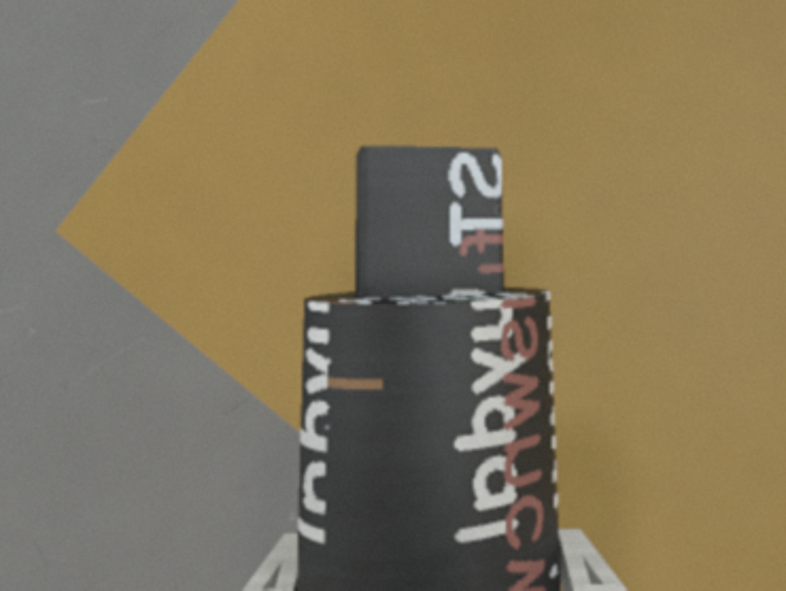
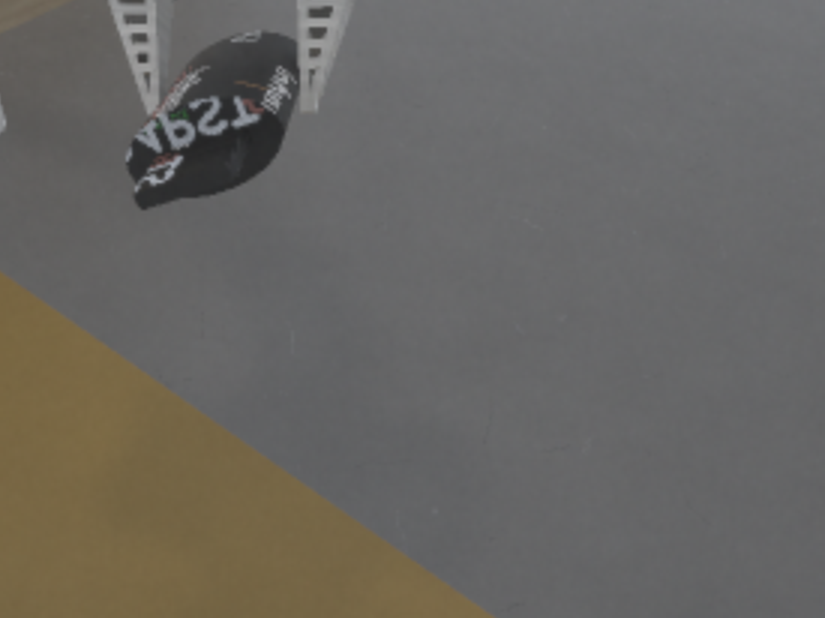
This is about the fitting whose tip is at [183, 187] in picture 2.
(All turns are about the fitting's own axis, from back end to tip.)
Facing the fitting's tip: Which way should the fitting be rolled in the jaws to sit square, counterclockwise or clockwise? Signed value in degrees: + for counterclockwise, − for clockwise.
-18
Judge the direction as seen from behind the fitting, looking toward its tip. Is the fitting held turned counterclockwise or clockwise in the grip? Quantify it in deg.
18° clockwise
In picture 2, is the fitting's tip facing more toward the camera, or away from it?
Toward
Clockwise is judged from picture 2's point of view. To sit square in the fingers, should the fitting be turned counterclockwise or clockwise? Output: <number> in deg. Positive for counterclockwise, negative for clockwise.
-18
